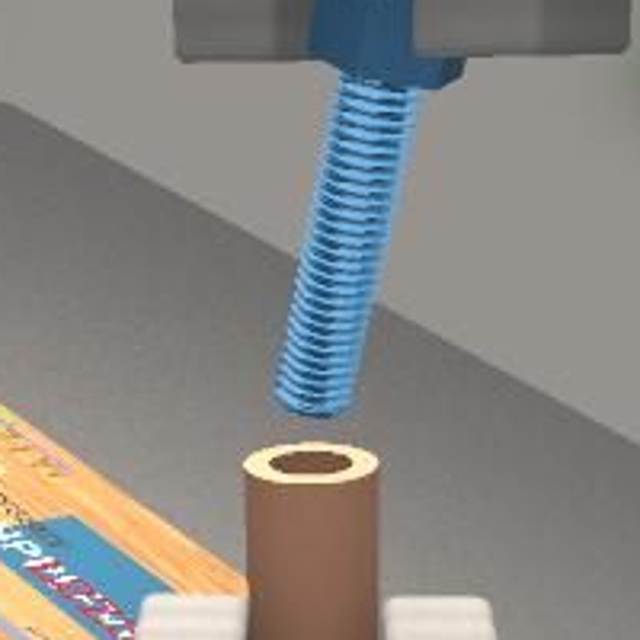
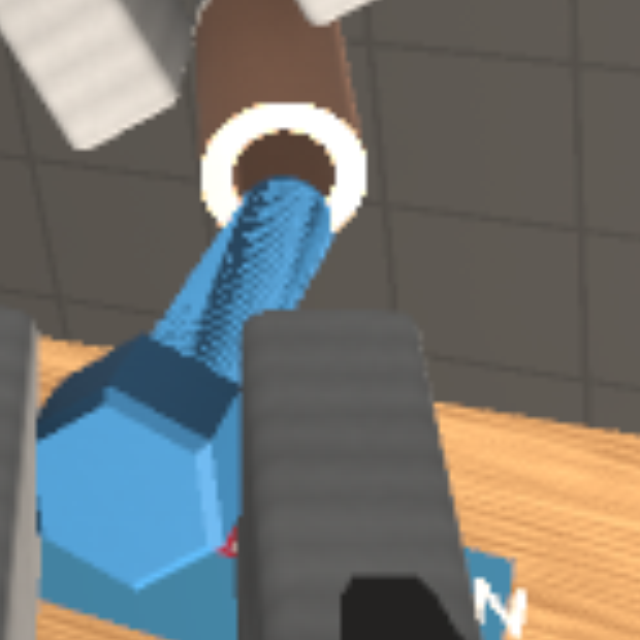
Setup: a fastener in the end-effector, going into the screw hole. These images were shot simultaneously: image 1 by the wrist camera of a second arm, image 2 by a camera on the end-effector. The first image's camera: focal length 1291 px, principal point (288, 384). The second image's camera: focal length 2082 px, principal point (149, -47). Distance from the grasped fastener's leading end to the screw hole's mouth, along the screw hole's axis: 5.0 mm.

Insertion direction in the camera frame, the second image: [0.00, -0.40, 0.92]
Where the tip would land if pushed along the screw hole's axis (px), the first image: (312, 462)
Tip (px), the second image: (288, 219)
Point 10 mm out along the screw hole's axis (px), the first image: (308, 336)
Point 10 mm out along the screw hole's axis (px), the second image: (293, 261)
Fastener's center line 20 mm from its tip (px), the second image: (193, 372)
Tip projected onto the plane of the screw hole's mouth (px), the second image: (283, 177)

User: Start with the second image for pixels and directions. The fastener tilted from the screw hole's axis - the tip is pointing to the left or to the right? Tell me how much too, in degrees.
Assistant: 16.8° right
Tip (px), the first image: (311, 399)
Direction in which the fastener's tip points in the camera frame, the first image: [-0.18, 0.86, 0.48]
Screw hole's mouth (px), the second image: (283, 175)
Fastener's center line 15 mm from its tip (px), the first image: (350, 220)

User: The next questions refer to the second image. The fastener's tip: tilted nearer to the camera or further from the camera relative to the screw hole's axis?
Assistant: Further

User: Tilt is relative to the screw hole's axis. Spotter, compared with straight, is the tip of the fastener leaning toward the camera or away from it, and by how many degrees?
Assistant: Away from the camera, 8.8°

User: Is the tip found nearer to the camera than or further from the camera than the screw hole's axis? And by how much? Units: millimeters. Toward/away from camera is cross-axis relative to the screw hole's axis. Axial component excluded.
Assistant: 0.1 mm further
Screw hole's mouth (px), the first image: (311, 462)
